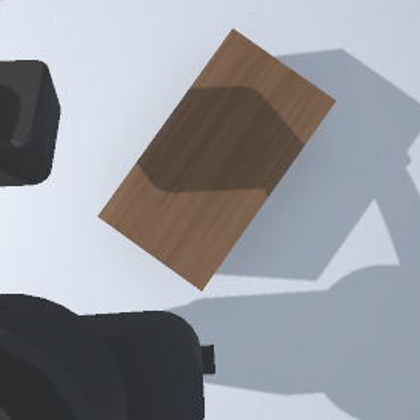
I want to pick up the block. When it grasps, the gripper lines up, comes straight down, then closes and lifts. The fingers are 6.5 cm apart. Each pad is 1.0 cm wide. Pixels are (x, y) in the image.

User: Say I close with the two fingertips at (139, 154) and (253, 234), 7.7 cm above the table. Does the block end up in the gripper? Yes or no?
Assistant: No
